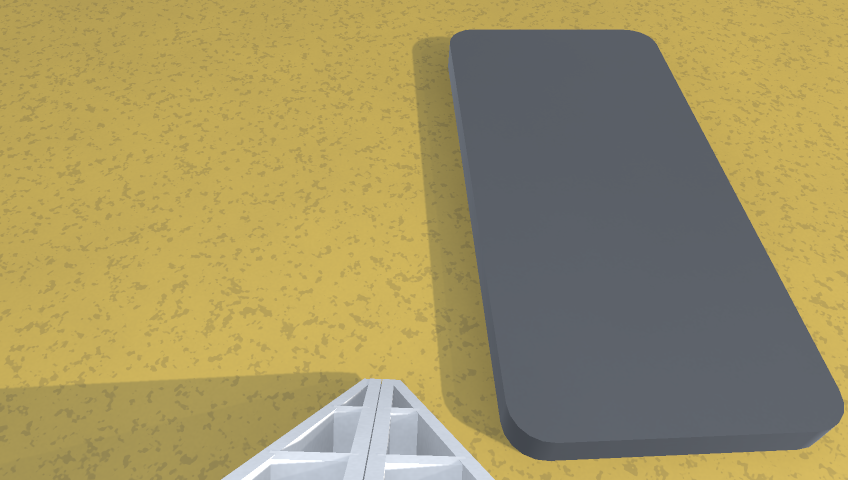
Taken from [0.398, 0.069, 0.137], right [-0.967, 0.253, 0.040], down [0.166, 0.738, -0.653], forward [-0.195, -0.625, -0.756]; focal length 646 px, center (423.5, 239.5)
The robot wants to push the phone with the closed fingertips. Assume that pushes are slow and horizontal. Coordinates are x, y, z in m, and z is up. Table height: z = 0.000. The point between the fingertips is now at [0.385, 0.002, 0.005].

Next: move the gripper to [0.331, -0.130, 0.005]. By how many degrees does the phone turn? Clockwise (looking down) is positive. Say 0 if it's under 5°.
0

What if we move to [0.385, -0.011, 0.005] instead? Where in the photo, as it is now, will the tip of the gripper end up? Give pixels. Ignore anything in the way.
[369, 345]

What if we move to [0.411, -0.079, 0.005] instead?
[234, 169]
